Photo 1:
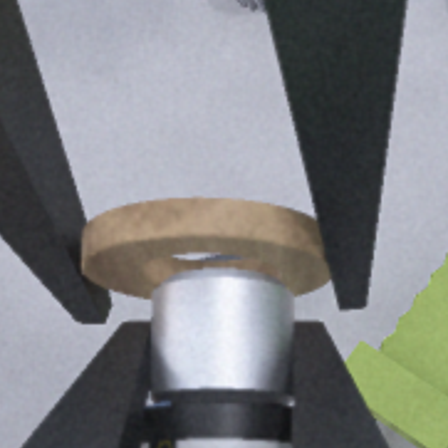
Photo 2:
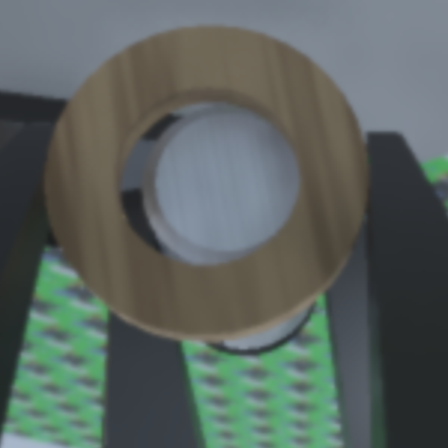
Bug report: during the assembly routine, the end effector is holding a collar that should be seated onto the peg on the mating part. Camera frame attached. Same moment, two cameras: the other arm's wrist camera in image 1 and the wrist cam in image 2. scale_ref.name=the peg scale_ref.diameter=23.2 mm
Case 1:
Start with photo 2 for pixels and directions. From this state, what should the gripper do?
Shift the collar 0.24 cm right and 0.08 cm farther from the camera. Then push it straight on.
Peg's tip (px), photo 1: (223, 284)
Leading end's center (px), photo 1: (209, 274)
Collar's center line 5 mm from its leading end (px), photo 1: (209, 245)
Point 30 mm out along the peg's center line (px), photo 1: (226, 114)
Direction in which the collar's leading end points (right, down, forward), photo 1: [0.00, 0.98, -0.21]
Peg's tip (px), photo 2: (227, 180)
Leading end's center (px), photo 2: (210, 186)
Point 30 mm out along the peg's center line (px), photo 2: (214, 105)
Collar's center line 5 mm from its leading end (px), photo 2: (208, 175)
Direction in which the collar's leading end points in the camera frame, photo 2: [-0.02, 0.31, 0.95]
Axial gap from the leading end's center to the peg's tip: 0.14 cm
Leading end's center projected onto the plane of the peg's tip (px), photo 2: (211, 189)
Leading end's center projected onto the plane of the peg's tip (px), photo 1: (209, 283)
